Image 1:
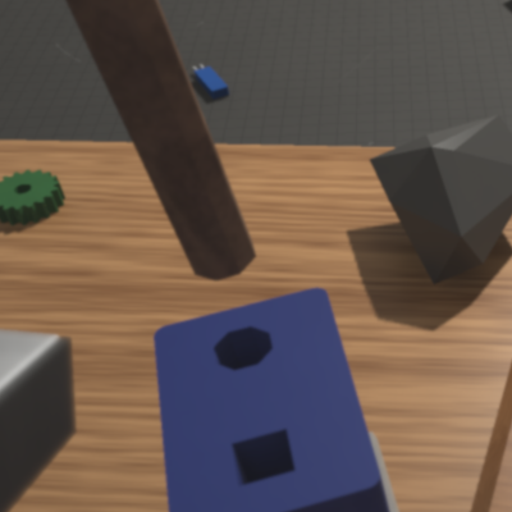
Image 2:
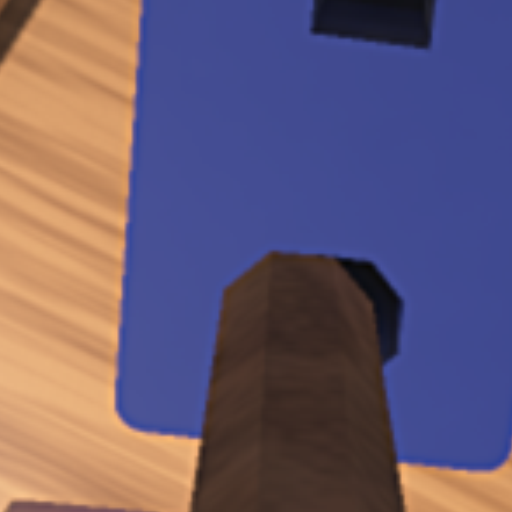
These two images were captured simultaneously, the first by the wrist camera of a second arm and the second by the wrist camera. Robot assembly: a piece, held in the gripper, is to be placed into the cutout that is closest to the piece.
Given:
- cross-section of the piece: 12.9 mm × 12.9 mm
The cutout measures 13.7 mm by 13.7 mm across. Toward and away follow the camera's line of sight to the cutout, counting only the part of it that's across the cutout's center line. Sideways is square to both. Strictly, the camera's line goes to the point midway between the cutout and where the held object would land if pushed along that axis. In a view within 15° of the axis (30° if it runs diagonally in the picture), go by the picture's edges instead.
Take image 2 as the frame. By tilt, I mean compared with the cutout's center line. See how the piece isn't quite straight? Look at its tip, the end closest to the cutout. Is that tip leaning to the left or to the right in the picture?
Left

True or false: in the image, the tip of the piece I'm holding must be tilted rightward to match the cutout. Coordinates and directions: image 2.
True

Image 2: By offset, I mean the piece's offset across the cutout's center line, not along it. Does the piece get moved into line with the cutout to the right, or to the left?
right

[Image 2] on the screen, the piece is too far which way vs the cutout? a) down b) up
b

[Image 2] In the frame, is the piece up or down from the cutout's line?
It's up from the line in the frame.

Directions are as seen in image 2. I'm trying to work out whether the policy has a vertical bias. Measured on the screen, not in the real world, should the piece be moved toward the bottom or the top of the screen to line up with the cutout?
Bottom
